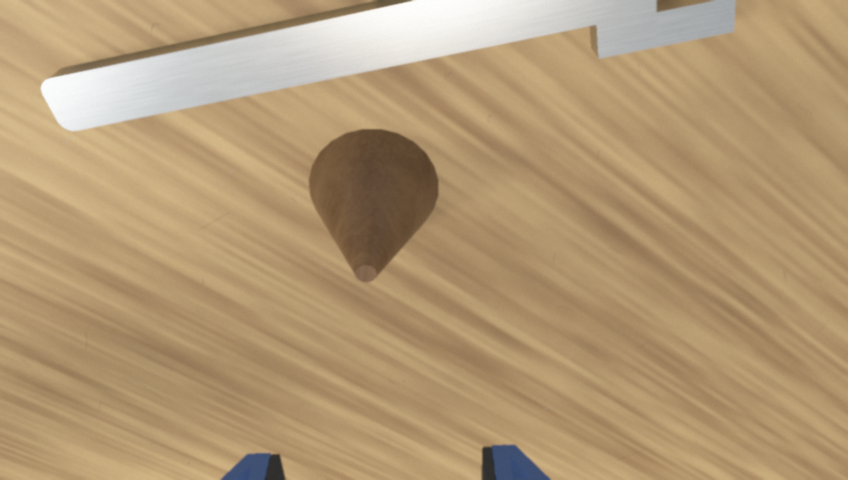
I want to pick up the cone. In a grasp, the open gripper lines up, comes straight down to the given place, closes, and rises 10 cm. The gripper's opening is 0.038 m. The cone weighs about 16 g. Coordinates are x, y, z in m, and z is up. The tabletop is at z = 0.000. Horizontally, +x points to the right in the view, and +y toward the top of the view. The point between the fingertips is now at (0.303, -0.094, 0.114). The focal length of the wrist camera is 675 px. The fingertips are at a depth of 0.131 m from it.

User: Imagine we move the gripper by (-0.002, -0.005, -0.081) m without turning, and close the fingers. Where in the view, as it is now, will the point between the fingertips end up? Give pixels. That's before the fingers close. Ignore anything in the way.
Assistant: (386, 253)

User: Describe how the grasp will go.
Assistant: It's held firmly, and lifts cleanly.

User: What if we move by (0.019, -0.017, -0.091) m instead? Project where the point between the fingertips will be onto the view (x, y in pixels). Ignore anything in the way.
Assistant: (452, 265)

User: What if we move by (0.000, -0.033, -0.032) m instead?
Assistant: (391, 449)

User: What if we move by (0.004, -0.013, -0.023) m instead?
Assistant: (404, 425)

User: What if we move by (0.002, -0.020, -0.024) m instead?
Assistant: (397, 442)

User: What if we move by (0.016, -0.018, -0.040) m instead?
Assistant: (454, 385)

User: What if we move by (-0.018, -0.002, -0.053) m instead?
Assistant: (323, 307)
